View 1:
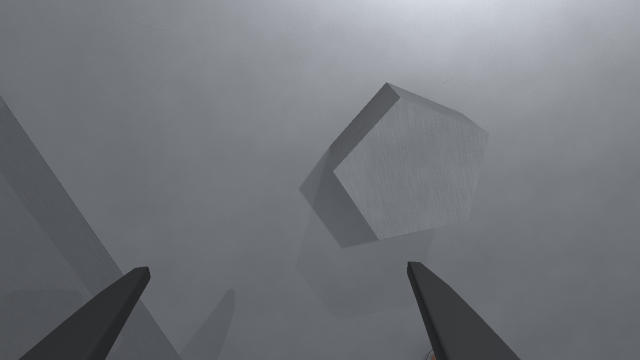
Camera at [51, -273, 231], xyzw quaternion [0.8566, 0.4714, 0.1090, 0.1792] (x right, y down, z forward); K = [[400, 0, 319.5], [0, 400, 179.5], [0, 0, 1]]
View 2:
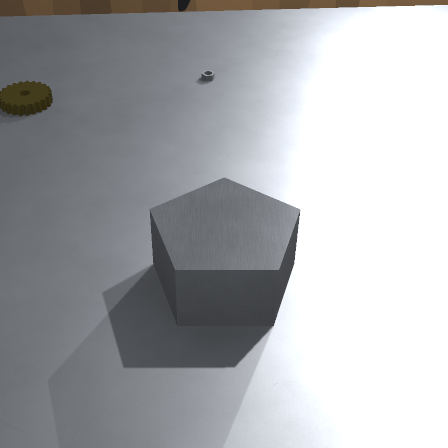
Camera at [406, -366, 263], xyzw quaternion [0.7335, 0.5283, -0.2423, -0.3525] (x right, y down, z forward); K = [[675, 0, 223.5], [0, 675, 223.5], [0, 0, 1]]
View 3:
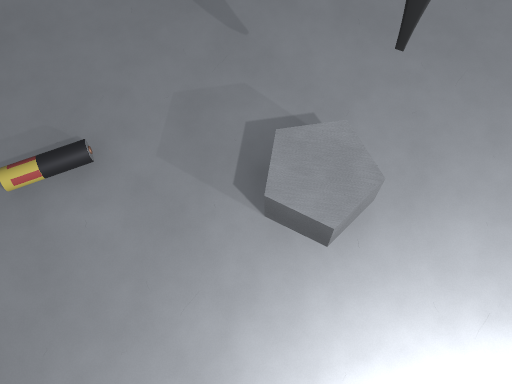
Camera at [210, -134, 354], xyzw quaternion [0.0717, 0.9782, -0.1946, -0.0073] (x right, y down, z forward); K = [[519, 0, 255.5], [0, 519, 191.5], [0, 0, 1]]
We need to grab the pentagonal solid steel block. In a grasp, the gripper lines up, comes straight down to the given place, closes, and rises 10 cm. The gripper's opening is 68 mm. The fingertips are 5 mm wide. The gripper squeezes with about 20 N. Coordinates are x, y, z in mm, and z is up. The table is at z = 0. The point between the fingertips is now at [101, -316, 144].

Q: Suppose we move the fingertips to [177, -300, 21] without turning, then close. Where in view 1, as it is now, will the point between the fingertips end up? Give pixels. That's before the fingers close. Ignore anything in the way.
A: [387, 219]

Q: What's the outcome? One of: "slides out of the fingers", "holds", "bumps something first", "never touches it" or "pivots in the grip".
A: slides out of the fingers
